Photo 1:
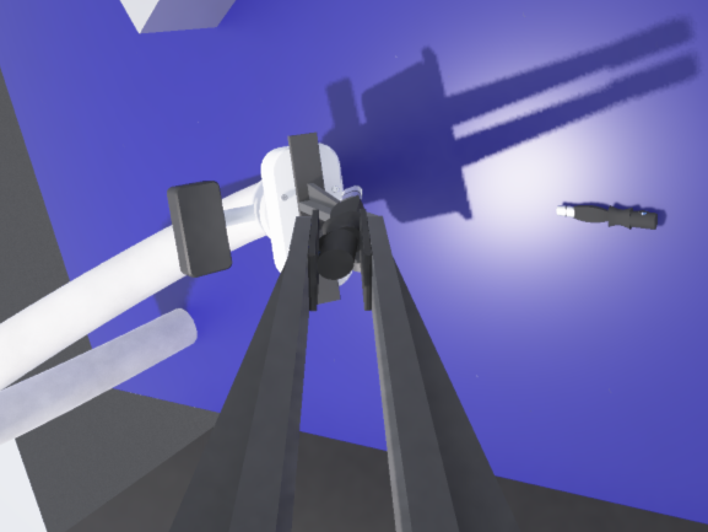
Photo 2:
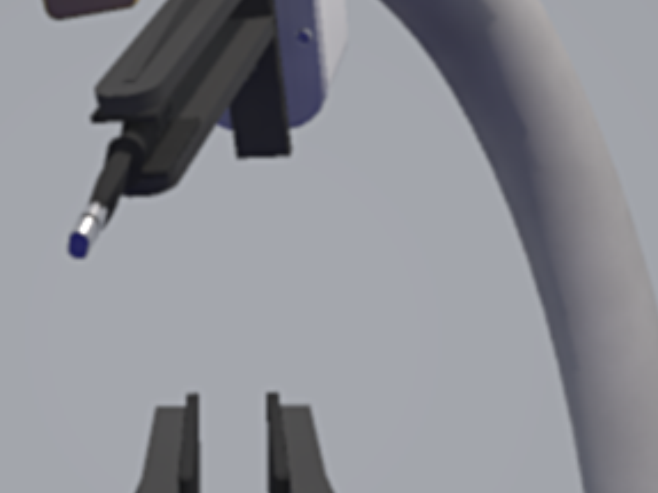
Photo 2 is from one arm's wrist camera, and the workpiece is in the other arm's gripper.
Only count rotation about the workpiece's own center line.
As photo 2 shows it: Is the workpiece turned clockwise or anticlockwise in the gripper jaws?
clockwise
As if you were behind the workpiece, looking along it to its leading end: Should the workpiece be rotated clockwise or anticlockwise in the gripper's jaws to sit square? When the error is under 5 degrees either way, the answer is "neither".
clockwise
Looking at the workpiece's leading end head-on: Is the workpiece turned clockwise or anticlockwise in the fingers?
clockwise
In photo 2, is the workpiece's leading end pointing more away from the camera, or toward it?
toward
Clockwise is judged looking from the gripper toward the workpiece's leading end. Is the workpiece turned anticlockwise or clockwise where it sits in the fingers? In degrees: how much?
23 degrees anticlockwise
